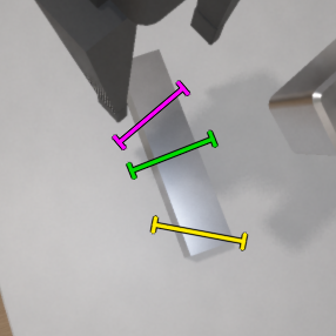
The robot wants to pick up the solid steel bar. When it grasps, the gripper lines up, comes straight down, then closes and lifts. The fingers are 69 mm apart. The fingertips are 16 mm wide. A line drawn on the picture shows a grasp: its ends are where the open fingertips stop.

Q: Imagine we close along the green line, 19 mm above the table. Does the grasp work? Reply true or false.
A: true
